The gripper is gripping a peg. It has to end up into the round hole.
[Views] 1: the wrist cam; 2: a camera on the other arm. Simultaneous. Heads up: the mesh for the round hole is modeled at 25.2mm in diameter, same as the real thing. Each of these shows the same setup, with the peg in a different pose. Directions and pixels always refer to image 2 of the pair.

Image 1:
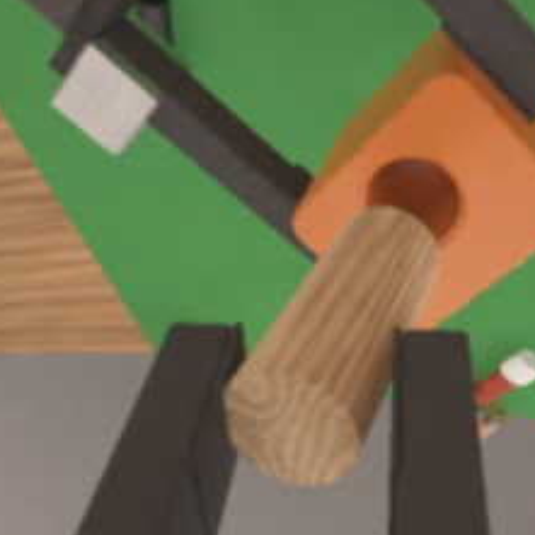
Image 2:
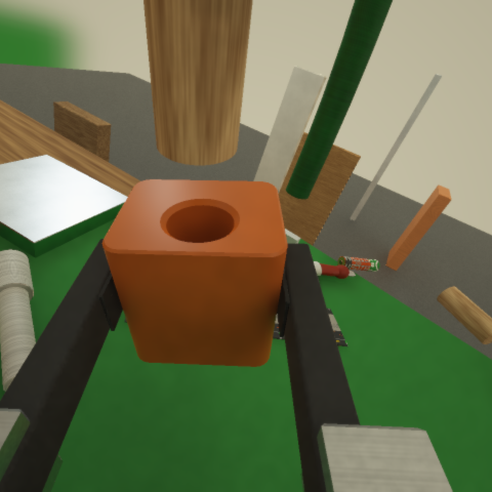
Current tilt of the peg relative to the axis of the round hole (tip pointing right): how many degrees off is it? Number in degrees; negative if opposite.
-4
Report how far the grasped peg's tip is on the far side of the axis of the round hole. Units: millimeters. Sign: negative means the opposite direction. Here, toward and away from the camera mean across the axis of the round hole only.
-2.4

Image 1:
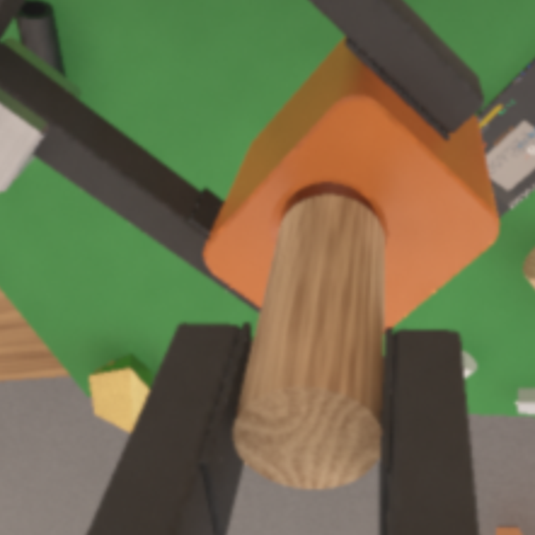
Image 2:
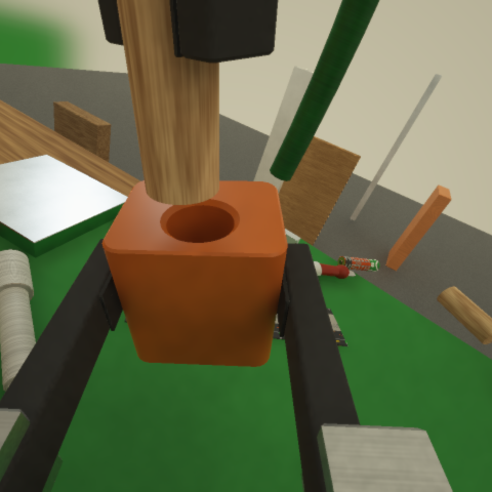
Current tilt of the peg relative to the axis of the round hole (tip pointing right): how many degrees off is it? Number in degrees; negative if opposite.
-1
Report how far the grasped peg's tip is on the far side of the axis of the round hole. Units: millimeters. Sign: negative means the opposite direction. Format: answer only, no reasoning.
-1.0
